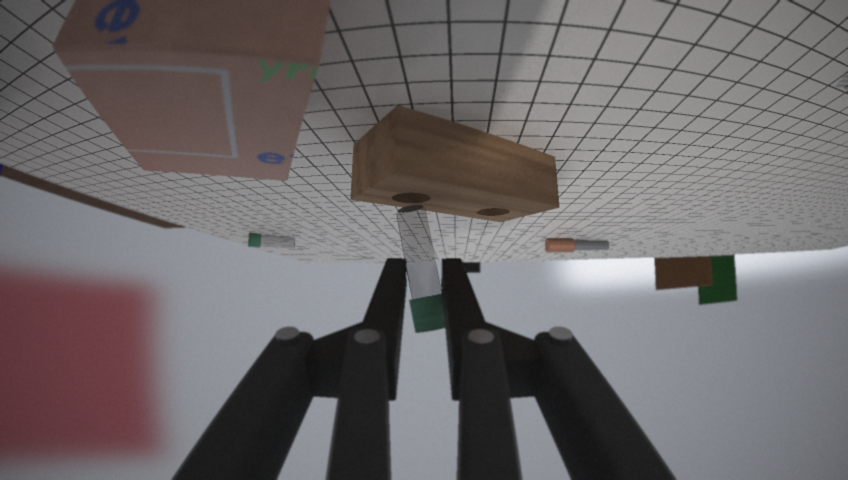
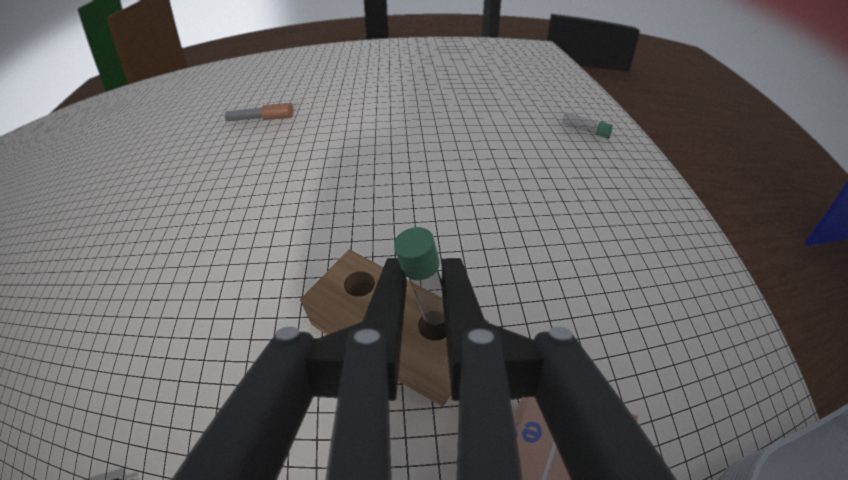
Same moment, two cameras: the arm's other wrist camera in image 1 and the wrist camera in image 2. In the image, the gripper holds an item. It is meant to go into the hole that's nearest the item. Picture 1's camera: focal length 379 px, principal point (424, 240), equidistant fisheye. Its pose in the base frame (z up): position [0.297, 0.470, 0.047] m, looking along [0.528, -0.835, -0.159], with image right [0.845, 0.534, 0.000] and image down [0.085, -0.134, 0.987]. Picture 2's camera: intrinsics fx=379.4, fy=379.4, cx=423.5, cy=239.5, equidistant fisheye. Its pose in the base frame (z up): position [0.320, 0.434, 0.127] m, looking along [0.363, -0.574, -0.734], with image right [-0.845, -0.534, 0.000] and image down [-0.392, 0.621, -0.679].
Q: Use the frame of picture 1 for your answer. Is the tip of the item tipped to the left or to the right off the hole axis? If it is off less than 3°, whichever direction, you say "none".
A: left
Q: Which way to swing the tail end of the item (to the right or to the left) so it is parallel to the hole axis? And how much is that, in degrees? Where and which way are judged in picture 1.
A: 11° left
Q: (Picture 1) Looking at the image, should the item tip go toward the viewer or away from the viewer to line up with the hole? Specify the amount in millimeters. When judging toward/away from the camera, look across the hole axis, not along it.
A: 2.9 mm toward
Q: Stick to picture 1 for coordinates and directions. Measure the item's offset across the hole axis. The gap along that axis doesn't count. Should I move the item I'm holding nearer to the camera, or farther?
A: I should move it nearer.
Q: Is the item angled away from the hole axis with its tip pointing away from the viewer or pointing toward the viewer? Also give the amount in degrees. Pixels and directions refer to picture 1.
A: 0°
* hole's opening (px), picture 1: (411, 198)
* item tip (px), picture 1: (410, 208)
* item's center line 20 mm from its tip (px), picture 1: (423, 275)
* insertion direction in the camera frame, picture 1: [0.00, -0.99, 0.16]
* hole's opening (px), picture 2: (435, 325)
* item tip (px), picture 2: (436, 314)
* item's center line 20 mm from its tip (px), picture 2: (424, 278)
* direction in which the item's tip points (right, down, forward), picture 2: [0.19, 0.67, 0.72]
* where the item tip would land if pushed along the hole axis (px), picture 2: (436, 317)
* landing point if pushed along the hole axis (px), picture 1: (410, 200)
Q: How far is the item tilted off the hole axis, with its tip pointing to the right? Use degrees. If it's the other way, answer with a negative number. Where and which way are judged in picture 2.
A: 11
